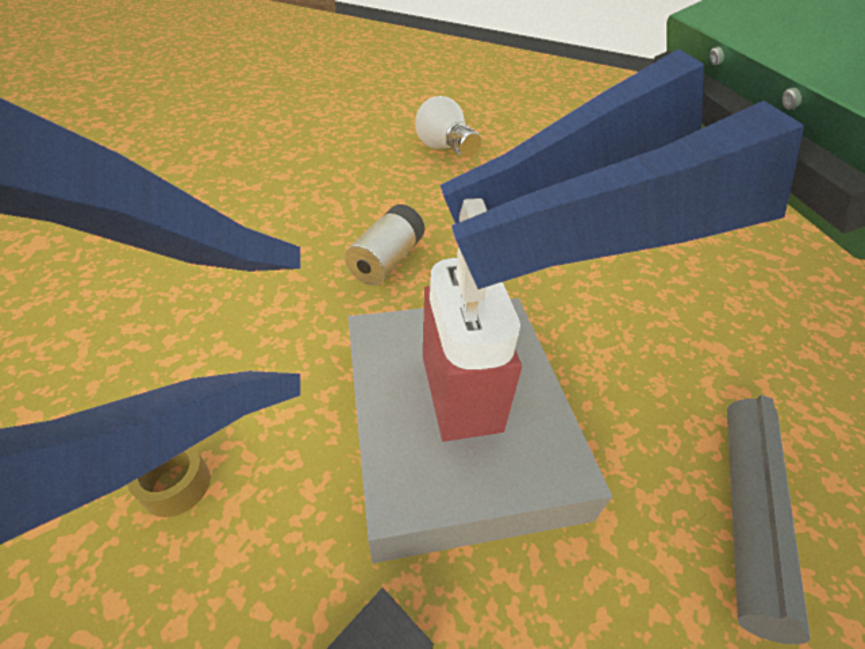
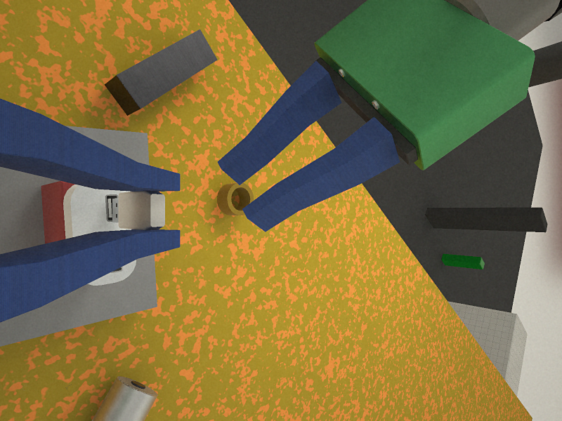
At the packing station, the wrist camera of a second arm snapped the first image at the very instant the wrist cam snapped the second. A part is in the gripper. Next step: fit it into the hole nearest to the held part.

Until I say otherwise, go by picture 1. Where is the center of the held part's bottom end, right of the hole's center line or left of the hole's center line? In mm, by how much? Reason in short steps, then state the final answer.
Tip at [468, 310], hole at [470, 318]
Gap along the axis ≈ 3.0 mm
Pushed straight in, it lands at [467, 316]
Its miss has a component of 3.6 px left
Scale that way ≈ 2.56 px/mm
Offset = 3.6 / 2.56 = 1.4 mm
Final answer: Left, 1.4 mm
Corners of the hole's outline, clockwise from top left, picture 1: [460, 307], [473, 306], [481, 328], [468, 330]
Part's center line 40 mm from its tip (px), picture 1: [475, 222]
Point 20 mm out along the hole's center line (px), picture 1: [476, 278]
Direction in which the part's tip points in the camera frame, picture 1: [-0.01, 0.70, 0.71]
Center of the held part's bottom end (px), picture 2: [116, 210]
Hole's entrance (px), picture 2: [112, 208]
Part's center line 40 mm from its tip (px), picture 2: [152, 210]
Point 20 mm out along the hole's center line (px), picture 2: [127, 207]
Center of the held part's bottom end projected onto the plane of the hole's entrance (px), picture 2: [114, 210]
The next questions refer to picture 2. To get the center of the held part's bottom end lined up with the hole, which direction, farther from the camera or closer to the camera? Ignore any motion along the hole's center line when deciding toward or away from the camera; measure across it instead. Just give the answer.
Closer
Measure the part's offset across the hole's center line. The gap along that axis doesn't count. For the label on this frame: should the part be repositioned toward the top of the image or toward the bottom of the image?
Top
